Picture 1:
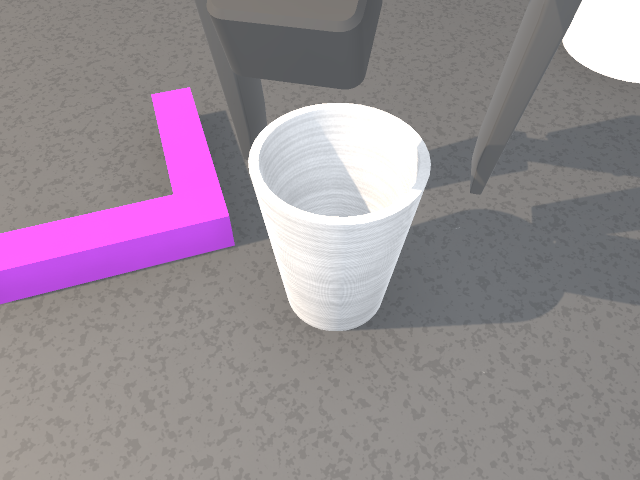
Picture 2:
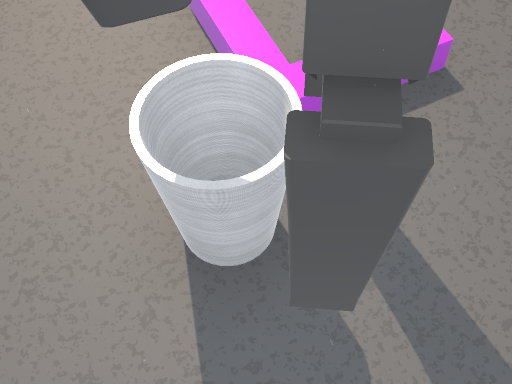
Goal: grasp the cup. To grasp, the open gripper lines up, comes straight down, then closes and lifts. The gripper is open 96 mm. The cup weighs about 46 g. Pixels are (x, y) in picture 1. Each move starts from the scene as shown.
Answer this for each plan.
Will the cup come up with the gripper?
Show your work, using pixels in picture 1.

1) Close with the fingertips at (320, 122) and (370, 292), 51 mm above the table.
Way in: clear.
The fingers overlap it by 29 mm from their tips.
Width at the pads: 60 mm
Once gripped, the pads press on it head-on.
Weight: about 46 g
Center of mass: (336, 235), 4 mm horizontally from the middle of where it's gripped
The pads can hold that.
Answer: Yes

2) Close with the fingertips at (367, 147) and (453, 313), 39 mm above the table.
Way in: clear.
The fingers overlap it by 42 mm from their tips.
They meet a corner or a slope.
That's too steep for friction to hold.
Answer: No

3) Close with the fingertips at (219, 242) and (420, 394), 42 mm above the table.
Way in: clear.
The fingers overlap it by 38 mm from their tips.
They only catch its edge, so the first finger pushes it aside.
Answer: No
